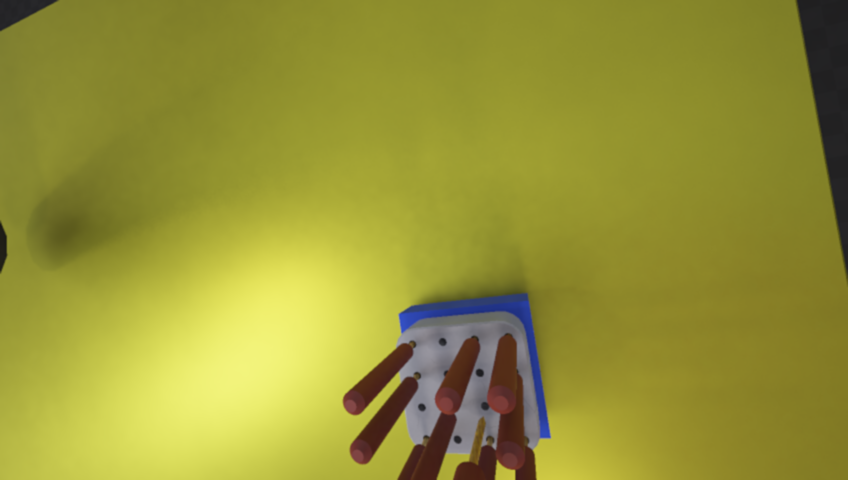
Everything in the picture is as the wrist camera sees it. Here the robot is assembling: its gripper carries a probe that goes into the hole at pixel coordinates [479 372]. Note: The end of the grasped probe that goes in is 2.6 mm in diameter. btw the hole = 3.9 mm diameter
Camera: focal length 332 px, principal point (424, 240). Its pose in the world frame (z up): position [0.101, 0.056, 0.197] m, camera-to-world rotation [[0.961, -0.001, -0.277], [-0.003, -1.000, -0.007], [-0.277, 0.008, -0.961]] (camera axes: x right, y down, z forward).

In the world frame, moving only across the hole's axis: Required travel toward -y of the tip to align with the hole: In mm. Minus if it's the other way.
0.6
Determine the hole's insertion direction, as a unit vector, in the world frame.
[0.00, 0.00, -1.00]
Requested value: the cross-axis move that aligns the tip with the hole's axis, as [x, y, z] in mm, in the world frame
[-5.6, -0.6, 0.0]
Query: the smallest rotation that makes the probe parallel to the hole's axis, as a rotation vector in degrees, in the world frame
[0, 1, 0]
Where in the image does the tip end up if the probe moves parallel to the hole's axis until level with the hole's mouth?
(492, 373)
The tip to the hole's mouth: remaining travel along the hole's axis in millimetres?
38.2 mm
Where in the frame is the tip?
(483, 416)
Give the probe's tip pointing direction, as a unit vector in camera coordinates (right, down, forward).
[0.29, -0.01, 0.96]
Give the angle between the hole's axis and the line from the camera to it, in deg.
23 degrees
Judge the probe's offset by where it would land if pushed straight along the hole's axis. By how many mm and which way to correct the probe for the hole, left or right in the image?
5.3 mm left
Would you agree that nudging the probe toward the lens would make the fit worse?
Yes
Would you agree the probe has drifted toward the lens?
Yes
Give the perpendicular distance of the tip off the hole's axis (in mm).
5.6 mm
